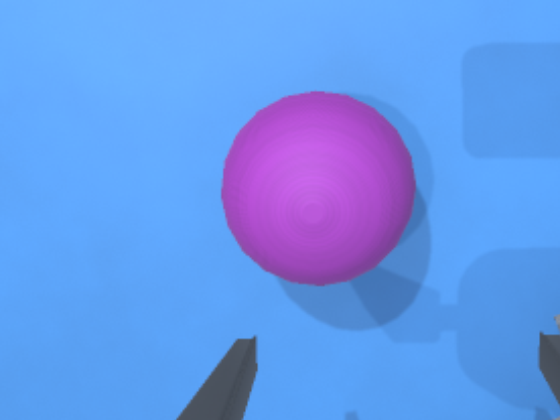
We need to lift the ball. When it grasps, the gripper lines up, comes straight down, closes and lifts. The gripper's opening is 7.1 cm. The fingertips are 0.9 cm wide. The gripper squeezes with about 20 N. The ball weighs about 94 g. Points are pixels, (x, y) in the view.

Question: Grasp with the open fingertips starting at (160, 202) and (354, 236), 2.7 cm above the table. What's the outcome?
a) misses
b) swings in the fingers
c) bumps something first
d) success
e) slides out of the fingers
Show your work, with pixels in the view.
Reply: Way in: a finger hits the ball at (357, 256).
Answer: c
